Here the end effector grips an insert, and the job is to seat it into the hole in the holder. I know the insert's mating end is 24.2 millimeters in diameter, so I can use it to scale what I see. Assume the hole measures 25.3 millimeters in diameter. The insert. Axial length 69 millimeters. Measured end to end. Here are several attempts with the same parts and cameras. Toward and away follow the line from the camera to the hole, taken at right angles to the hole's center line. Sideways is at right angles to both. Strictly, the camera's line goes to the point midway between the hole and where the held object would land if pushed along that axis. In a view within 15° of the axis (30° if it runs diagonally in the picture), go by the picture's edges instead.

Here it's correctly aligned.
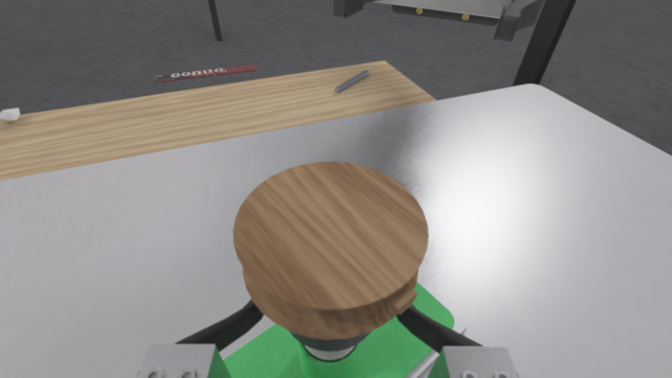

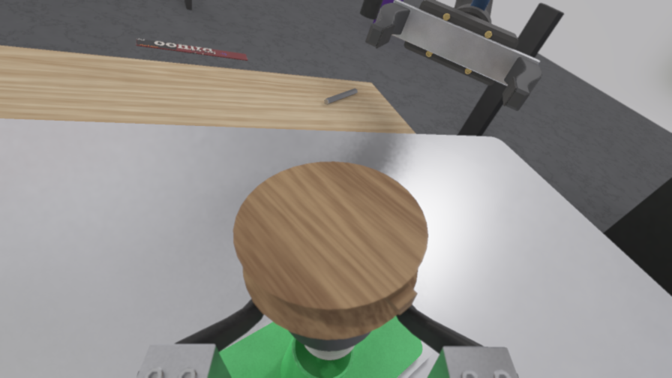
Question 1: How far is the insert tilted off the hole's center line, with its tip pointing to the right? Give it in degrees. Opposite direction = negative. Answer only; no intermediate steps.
13
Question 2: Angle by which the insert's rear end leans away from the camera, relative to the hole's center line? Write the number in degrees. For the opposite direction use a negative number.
-8
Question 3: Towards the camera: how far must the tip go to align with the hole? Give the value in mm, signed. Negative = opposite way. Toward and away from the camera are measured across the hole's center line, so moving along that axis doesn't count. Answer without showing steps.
2

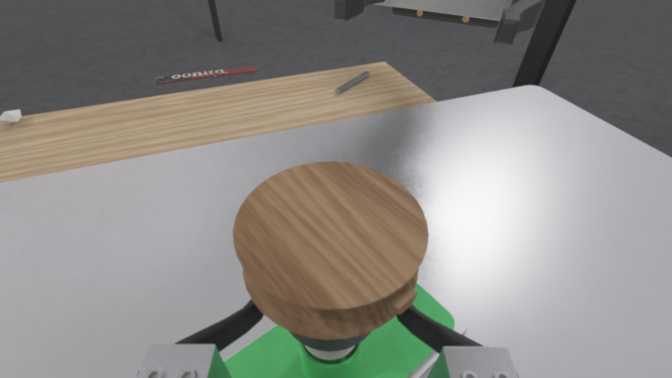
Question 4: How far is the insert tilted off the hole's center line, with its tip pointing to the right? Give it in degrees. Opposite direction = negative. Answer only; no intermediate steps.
0
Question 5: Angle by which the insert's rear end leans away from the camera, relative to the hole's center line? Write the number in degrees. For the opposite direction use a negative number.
0
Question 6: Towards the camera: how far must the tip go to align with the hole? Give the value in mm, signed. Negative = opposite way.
0

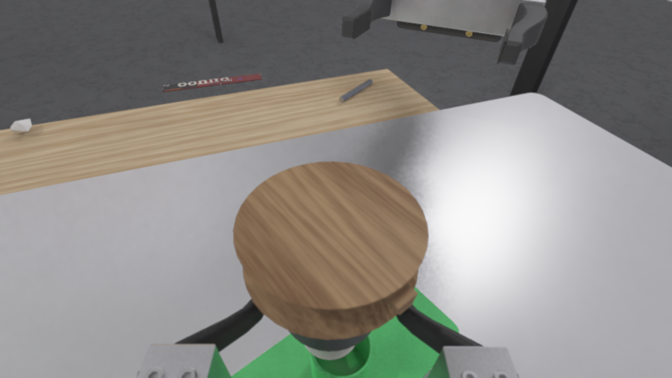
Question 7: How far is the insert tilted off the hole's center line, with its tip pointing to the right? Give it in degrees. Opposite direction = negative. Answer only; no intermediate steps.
0
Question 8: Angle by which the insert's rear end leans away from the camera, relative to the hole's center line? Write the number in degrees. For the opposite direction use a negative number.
0
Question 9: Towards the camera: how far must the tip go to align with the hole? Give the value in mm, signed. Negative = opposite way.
1

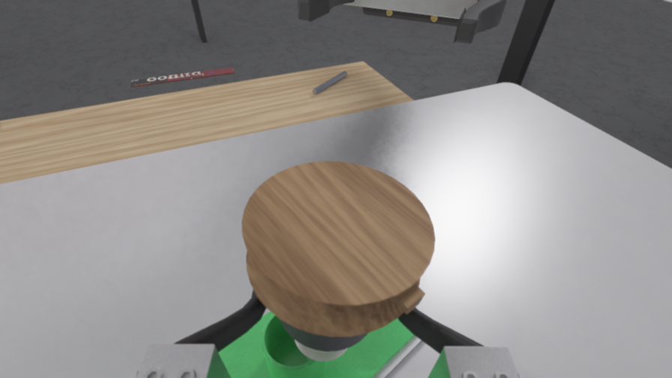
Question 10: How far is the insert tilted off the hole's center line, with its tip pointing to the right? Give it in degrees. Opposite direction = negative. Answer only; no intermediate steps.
-5
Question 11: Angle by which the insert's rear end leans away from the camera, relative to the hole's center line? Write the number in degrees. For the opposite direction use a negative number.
1
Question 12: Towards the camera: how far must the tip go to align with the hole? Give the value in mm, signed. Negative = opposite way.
-2

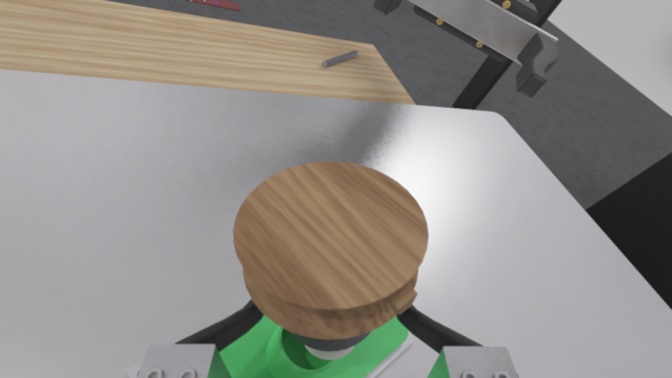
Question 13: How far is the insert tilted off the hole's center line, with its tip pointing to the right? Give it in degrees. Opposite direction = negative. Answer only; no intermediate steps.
19
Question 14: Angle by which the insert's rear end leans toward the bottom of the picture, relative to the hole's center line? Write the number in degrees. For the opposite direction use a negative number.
-7
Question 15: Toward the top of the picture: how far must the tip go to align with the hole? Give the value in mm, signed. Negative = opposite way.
-1

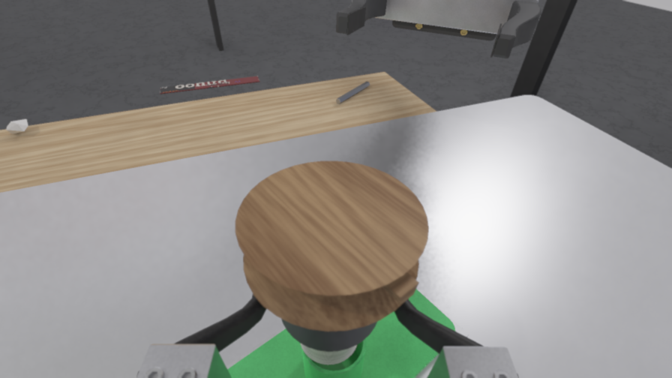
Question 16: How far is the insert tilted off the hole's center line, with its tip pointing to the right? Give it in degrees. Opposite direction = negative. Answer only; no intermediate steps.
-1
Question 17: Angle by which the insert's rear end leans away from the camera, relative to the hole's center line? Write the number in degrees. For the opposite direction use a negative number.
2
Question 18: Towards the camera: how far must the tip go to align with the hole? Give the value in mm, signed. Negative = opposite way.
-2
